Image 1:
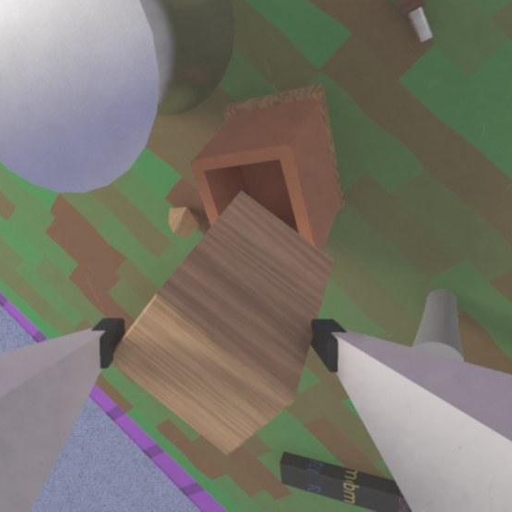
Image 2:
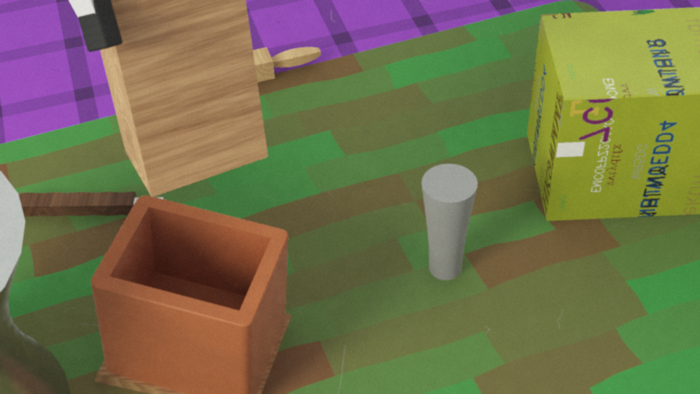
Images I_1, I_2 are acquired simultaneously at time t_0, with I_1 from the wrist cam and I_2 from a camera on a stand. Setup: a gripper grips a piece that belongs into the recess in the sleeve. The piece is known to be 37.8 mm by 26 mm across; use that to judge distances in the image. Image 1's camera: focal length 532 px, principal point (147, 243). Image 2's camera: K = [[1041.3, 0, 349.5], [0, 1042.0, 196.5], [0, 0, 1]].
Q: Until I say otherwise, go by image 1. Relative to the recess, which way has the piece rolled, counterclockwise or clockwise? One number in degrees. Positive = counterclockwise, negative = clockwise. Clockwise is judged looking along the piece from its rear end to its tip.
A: 42

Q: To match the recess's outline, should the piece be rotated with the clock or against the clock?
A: with

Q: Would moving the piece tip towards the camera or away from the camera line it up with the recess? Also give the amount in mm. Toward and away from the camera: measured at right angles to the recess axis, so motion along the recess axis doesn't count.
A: away, 11 mm

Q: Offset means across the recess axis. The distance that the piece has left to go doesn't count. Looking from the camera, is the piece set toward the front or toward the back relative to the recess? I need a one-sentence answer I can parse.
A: It is set toward the front.

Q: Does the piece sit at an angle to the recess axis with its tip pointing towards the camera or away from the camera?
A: away

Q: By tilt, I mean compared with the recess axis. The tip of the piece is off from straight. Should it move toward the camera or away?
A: toward

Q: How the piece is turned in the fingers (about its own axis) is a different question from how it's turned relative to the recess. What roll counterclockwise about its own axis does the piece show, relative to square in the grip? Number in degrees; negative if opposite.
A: -35

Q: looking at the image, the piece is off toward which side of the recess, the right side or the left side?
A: the right side

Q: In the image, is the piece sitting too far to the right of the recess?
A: Yes

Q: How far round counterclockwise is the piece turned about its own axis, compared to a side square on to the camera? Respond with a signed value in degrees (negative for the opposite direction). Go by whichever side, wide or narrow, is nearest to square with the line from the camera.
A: -11

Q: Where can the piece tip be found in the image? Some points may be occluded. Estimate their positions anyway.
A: (264, 250)

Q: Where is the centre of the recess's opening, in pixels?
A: (254, 213)

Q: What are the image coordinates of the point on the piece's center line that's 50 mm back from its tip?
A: (221, 328)

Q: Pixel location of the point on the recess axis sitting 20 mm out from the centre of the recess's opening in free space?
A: (238, 240)

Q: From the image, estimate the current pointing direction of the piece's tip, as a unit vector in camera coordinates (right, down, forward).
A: [0.41, -0.40, 0.82]

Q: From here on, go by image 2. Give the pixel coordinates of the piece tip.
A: (196, 155)

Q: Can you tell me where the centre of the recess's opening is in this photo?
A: (192, 256)

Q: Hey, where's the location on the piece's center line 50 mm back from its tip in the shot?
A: (168, 14)

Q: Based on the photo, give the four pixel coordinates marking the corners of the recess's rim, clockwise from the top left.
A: (148, 206), (271, 237), (239, 310), (109, 276)

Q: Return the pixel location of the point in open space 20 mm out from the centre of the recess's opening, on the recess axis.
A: (189, 215)

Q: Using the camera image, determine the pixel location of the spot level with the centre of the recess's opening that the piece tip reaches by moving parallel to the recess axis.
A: (200, 223)

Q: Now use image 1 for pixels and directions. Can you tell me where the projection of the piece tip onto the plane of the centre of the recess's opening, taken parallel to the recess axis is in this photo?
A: (287, 204)

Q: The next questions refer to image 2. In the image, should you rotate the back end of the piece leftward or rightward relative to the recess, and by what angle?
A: Rightward, 6°

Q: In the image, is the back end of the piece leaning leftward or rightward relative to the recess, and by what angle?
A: Leftward, 6°
